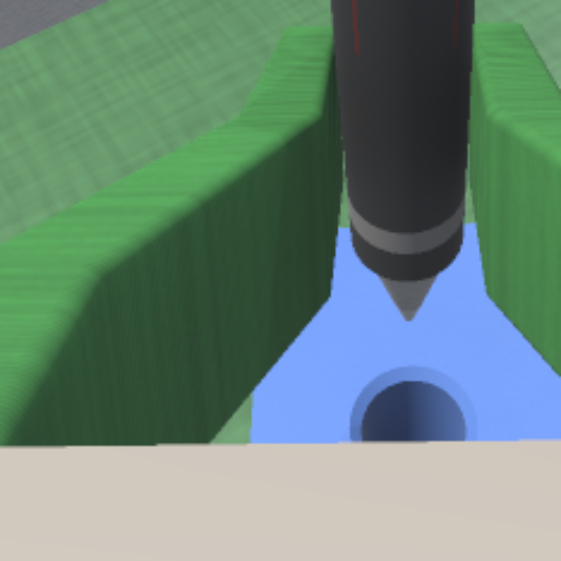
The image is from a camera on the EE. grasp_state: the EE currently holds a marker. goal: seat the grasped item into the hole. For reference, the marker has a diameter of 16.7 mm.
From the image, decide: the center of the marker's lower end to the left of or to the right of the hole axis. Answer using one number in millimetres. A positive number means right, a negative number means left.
-0.5
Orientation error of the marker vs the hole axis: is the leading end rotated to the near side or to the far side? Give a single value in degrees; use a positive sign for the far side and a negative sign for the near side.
0
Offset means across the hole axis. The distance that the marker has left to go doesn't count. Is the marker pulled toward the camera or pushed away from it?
pushed
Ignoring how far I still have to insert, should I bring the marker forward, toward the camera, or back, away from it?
I should bring it forward.
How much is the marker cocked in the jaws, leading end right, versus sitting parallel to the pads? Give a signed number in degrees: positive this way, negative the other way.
0
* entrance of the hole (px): [413, 425]
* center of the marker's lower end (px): [408, 316]
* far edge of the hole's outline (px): [412, 375]
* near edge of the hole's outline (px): [414, 478]
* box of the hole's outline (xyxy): [360, 376, 466, 477]
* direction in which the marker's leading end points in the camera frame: [0.02, 0.67, 0.74]
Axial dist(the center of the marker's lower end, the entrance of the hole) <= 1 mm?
no
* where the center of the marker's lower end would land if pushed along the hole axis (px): [409, 342]
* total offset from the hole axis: 14.8 mm
